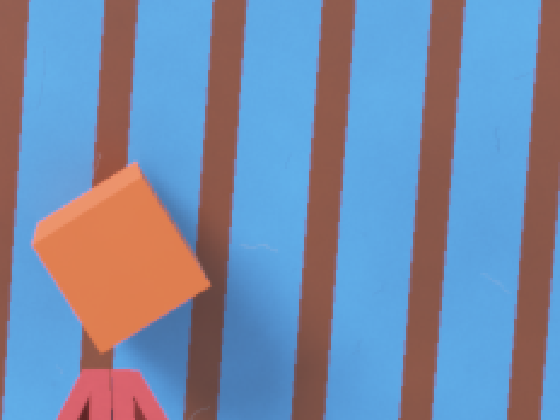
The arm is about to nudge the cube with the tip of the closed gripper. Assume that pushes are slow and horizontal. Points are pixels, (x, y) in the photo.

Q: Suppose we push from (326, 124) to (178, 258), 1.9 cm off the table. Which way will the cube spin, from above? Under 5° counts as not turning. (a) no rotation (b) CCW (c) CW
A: c
